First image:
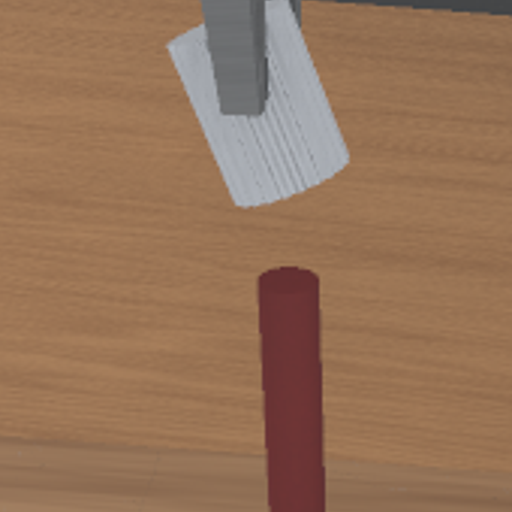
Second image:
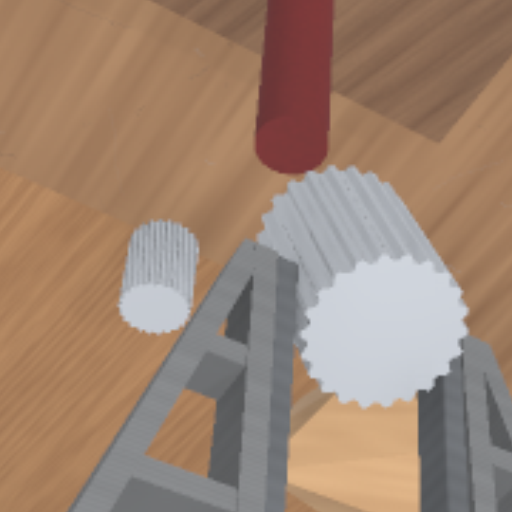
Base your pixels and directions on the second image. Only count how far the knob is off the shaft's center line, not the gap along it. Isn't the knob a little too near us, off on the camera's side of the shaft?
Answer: No

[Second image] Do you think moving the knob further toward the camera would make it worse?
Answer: No

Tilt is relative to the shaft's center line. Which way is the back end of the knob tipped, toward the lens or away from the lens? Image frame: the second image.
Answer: Toward the lens

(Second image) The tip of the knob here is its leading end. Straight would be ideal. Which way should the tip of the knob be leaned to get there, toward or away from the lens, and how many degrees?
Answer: Toward the lens, 17°

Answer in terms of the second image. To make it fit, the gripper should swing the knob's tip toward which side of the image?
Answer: Right

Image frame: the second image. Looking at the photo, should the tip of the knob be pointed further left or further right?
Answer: It should be pointed further right.

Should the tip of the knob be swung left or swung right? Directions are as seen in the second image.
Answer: It should be swung right.

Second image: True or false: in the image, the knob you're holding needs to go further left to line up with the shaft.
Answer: True

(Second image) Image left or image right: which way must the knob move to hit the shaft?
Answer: Image left
